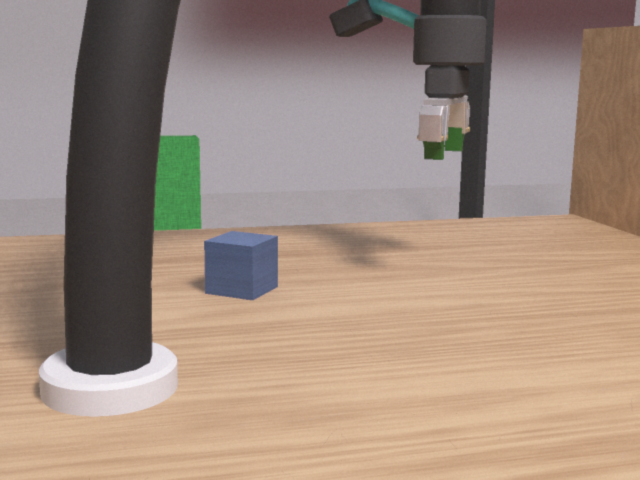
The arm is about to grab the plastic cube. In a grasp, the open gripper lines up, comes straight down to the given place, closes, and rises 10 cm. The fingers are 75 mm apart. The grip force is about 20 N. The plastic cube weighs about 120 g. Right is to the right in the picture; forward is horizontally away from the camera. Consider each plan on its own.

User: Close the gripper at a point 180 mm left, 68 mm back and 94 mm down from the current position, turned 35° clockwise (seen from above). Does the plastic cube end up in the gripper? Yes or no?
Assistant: No

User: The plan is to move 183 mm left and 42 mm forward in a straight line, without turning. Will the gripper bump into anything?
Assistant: No

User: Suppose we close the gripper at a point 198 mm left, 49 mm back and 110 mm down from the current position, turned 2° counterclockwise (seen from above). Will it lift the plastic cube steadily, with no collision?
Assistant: Yes

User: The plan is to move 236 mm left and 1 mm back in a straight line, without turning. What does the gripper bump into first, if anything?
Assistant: Nothing

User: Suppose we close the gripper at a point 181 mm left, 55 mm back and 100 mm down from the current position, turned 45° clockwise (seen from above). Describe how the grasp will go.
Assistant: A finger hits the plastic cube on the way in.

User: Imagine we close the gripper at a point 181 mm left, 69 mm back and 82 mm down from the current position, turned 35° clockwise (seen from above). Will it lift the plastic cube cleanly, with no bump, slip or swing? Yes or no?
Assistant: No

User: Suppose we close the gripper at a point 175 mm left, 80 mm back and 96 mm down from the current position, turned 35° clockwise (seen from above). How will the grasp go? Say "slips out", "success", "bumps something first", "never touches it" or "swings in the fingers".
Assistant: slips out

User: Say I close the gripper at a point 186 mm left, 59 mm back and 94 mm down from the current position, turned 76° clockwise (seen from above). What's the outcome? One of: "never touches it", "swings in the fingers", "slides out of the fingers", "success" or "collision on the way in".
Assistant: collision on the way in

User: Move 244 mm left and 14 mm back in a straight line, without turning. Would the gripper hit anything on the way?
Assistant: No.

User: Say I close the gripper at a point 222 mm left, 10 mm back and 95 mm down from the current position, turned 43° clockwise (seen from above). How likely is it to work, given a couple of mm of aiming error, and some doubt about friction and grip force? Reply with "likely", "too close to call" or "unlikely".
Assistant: unlikely

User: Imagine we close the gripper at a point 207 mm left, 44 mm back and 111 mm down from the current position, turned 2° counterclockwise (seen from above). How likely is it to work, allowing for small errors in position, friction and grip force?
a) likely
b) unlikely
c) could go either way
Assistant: a
